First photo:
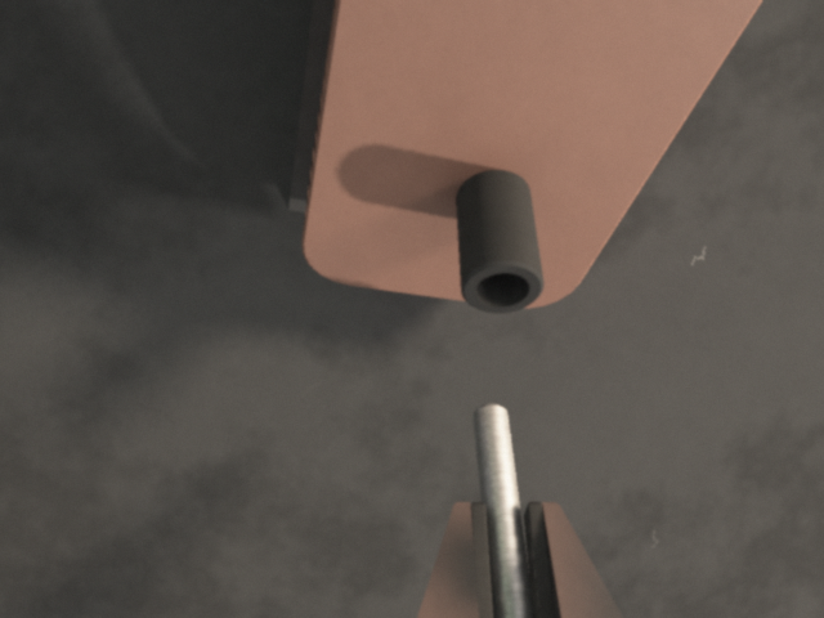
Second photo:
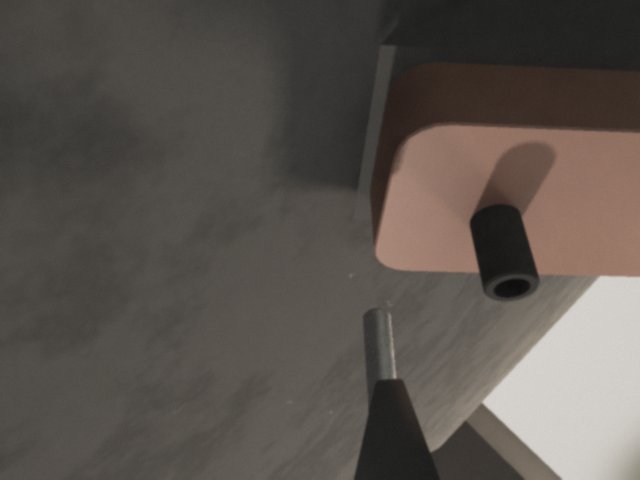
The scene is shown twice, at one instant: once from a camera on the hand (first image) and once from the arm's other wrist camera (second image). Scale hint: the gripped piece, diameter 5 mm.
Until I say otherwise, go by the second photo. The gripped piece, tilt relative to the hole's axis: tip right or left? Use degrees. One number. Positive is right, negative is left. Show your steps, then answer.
Tip at [376, 312]
10 mm back along its center line: [380, 364]
If it were straight, that would be at [379, 363]
The difference has a component of 0.2 px left
At about 5.84 px/mm, that's 0.2 / 5.84 = 0.0 mm
Its tail end leans asin(0.0 / 10) = 0° that way
So: 0
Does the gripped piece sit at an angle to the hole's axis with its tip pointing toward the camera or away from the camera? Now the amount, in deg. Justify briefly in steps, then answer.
Tip at [376, 312]
10 mm back along its center line: [380, 364]
If it were straight, that would be at [379, 363]
The difference has a component of 0.9 px away from the camera
At about 2.62 px/mm, that's 0.9 / 2.62 = 0.3 mm
Its tail end leans asin(0.3 / 10) = 2° that way, so its tip points toward the camera
So: Toward, 2 degrees
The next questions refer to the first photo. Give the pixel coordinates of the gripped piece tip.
[489, 409]
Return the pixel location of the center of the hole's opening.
[502, 290]
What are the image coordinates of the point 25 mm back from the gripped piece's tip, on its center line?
[510, 590]
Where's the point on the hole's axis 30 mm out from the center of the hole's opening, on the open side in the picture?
[528, 544]
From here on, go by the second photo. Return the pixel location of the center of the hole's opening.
[511, 288]
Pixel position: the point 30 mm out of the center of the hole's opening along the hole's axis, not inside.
[556, 464]
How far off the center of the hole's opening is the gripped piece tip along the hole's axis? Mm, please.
2.3 mm
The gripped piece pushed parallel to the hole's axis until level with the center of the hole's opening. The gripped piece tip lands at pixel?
[375, 301]
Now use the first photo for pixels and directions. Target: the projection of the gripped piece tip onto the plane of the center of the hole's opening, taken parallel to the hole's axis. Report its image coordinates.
[488, 395]
